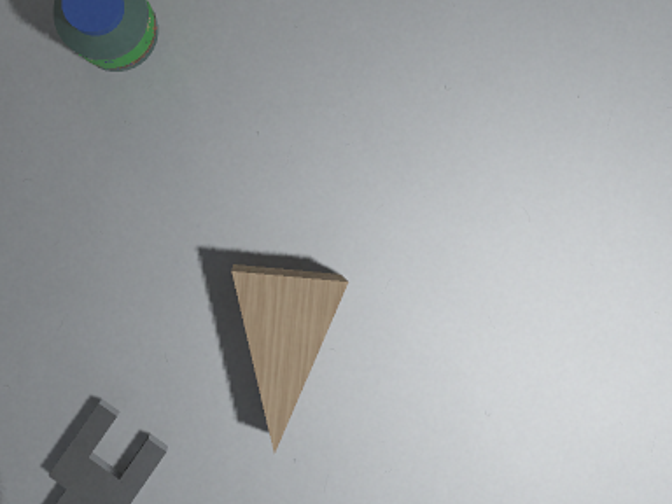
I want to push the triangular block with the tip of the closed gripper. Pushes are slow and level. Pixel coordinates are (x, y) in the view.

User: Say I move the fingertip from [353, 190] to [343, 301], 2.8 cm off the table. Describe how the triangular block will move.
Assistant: It slides, and turns clockwise by about 25° (seen from above).
